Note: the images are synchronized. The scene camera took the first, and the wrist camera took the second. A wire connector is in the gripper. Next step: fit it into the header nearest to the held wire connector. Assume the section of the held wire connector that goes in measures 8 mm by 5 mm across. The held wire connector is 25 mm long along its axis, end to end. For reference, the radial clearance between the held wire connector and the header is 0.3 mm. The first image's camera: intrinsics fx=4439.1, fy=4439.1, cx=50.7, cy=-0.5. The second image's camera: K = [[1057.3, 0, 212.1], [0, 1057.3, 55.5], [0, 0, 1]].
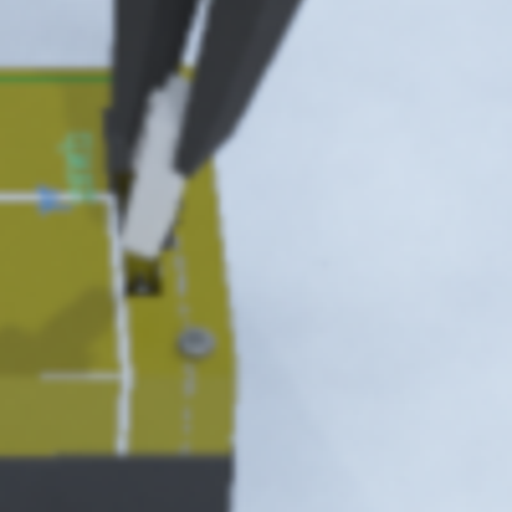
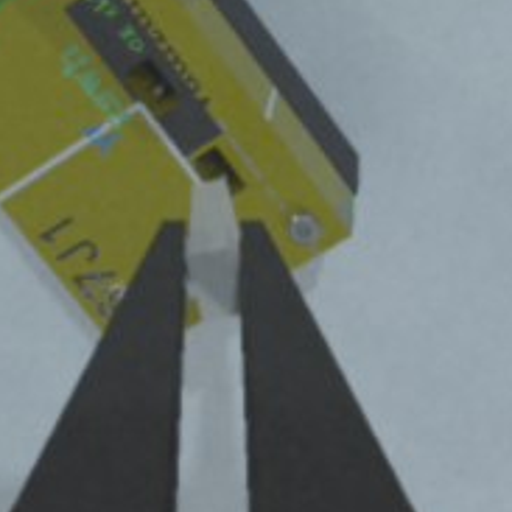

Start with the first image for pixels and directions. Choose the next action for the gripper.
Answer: Tilt the wire connector's back end 8° left and 3° farther from the camera, pivoting on its tip. Roll it 23° counterclockwise, as seen from its back end. Move the wire connector 1.4 mm farther from the camera. Then slide it straight in.
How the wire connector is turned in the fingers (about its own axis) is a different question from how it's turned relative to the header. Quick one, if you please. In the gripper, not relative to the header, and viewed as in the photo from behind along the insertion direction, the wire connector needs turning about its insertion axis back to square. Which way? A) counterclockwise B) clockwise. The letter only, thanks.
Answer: B
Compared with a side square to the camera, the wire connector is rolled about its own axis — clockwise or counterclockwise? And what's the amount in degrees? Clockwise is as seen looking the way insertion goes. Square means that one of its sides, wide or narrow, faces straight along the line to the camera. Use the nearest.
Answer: Can't tell exactly from this view: somewhere between 33° clockwise and 2° clockwise. A closer look or another angle would help.
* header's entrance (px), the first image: x=142, y=275
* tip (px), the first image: x=145, y=235
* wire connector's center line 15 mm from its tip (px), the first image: x=165, y=158
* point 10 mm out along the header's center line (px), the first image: x=145, y=221
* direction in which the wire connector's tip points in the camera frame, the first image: [-0.17, 0.73, 0.66]
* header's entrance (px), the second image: x=217, y=174
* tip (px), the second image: x=214, y=205
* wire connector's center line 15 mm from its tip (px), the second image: x=215, y=249
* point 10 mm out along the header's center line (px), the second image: x=208, y=201
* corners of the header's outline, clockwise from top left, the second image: x=187, y=162, x=215, y=144, x=247, y=187, x=219, y=204
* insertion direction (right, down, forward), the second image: [0.14, -0.30, 0.94]
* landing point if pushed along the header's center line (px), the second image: x=222, y=181
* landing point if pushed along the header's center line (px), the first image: x=142, y=281
